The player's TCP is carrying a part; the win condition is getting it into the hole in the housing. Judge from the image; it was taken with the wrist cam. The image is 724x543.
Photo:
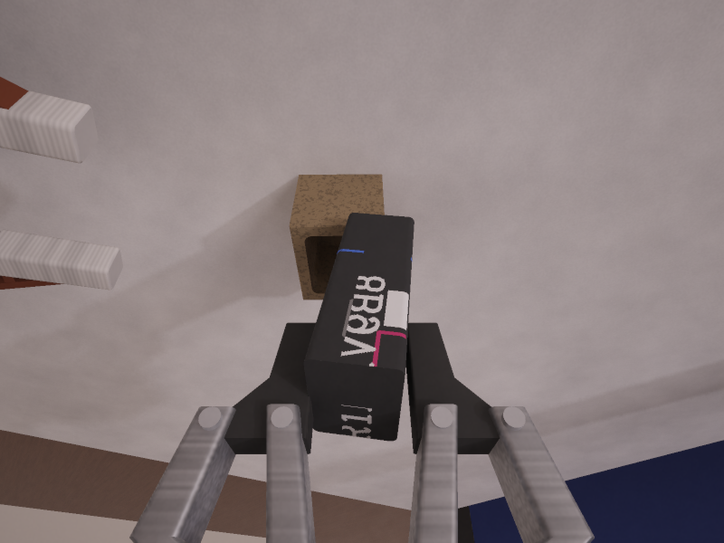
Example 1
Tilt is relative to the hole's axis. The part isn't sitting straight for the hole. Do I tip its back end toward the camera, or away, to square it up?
Away
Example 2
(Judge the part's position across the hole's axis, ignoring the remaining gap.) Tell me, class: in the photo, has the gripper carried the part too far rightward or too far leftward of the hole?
It has carried it too far rightward.
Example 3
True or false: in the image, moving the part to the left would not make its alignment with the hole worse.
True
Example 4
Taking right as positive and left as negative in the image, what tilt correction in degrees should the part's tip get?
-8°
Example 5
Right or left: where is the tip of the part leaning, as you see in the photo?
right
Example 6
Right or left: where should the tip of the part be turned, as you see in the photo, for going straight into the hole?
left
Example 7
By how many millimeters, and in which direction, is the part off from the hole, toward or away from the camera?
12.4 mm toward the camera
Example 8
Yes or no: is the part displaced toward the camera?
Yes
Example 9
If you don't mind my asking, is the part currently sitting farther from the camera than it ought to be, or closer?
closer
